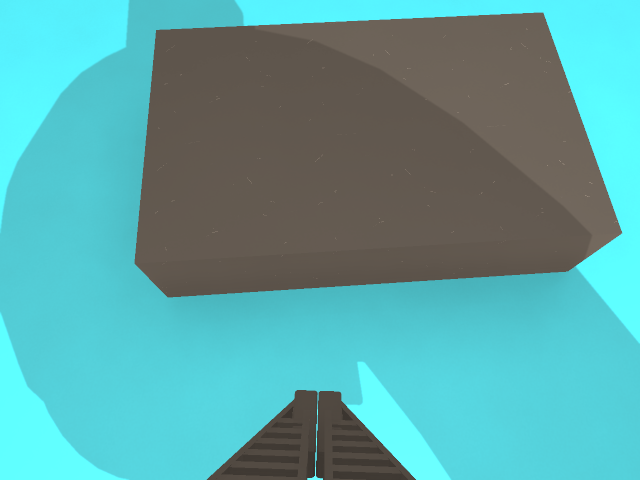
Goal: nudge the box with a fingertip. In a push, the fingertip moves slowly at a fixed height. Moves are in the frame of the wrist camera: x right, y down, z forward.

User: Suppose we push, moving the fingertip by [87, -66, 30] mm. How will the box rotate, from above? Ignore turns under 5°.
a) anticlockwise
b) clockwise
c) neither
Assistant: a

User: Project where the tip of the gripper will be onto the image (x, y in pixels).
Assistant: [566, 184]

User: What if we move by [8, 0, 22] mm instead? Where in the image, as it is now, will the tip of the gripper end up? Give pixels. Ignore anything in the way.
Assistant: [341, 380]

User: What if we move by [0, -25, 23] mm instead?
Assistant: [318, 305]

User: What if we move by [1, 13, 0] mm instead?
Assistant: [322, 449]
